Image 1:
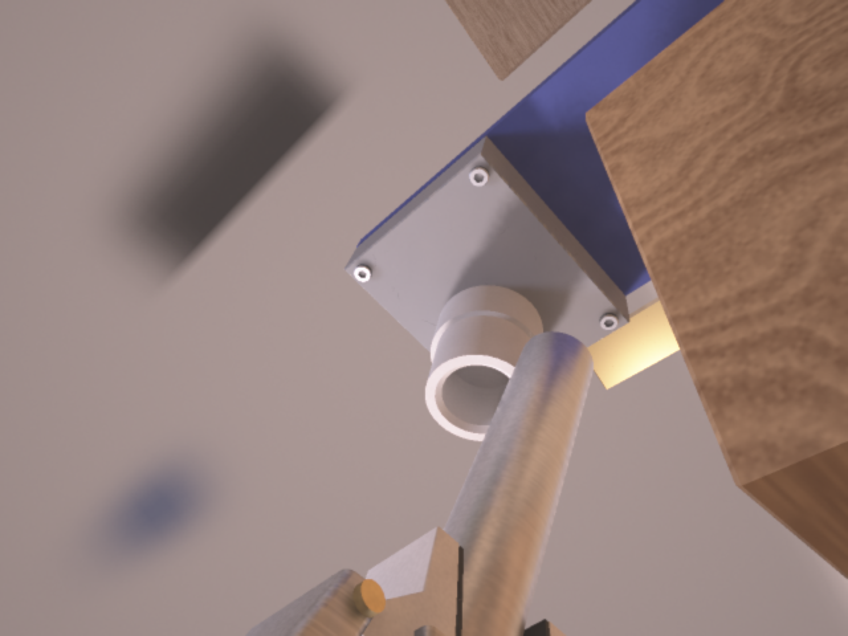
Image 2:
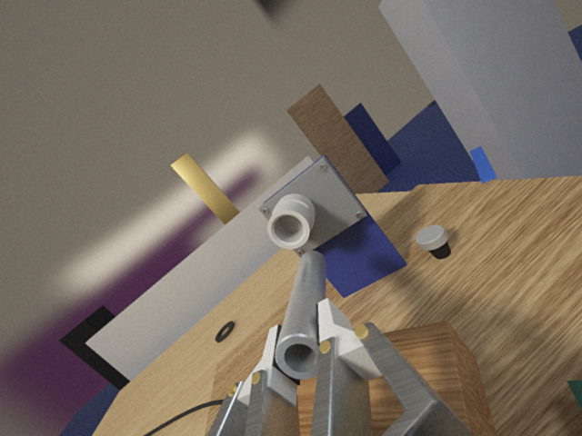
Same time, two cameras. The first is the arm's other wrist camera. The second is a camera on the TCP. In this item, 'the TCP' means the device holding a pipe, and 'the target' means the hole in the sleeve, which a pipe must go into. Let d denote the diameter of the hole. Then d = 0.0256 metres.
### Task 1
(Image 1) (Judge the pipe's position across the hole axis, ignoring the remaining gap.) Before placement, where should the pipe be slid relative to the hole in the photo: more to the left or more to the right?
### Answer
It should be slid more to the left.
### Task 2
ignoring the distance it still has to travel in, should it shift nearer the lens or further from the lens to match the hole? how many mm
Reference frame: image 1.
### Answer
further from the lens, 24 mm
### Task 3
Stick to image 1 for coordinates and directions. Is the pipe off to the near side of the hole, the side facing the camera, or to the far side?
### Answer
near
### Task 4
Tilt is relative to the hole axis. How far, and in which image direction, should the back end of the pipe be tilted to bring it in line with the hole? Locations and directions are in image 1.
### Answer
11° to the right
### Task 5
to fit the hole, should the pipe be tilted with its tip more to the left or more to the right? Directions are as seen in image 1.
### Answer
left
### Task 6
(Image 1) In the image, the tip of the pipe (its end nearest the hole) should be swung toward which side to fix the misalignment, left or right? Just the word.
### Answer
left
